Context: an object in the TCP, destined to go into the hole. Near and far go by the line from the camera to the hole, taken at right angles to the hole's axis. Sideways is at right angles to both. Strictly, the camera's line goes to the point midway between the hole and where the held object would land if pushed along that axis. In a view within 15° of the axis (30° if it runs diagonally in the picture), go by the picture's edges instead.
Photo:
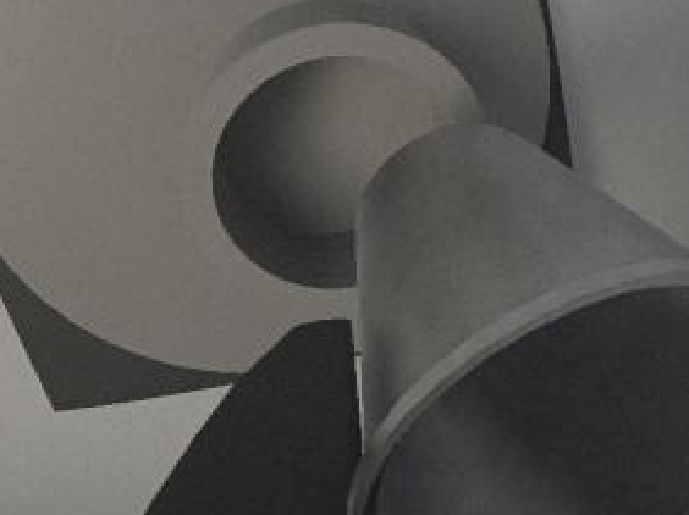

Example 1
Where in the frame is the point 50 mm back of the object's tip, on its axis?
[583, 449]
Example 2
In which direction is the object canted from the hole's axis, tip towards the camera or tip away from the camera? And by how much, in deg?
towards, 1°
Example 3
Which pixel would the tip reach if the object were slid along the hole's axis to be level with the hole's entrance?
[433, 179]
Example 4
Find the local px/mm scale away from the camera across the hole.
5.4
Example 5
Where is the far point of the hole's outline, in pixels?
[386, 277]
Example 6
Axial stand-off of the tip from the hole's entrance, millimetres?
17.3 mm
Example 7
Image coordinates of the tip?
[459, 223]
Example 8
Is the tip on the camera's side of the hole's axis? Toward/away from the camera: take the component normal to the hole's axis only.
no
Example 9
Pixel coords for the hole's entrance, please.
[339, 179]
